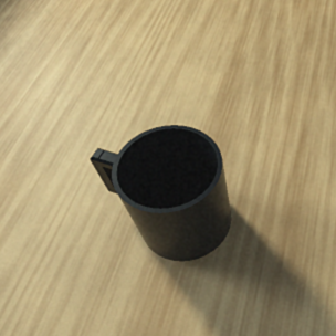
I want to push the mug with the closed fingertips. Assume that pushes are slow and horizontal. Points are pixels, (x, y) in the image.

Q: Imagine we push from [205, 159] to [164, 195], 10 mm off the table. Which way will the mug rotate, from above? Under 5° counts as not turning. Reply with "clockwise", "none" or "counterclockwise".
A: counterclockwise
